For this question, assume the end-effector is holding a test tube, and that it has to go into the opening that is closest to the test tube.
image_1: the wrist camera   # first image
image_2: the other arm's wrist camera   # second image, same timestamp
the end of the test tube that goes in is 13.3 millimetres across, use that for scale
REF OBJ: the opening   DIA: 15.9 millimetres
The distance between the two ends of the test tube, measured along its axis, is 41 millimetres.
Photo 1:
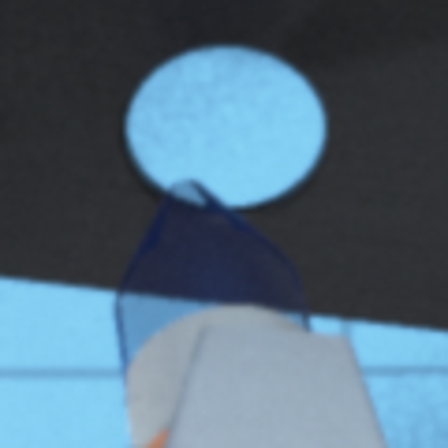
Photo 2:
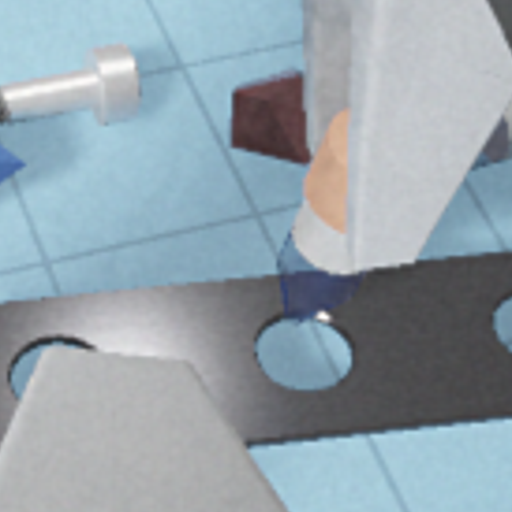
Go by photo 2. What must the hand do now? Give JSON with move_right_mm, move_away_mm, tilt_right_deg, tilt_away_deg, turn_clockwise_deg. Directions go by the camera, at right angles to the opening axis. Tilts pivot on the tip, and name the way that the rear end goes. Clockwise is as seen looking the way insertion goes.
{"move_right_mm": 2.8, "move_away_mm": 1.0, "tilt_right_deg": -10, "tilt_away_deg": -1, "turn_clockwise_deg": 0}
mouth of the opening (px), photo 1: (225, 137)
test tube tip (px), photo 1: (186, 196)
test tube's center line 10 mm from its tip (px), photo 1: (204, 284)
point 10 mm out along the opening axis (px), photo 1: (224, 209)
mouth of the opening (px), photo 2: (304, 349)
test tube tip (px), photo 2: (294, 316)
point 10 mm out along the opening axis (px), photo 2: (313, 312)
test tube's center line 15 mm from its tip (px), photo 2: (324, 259)
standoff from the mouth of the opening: 9.2 mm
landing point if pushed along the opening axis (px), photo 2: (287, 350)
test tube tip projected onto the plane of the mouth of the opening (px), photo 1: (189, 130)
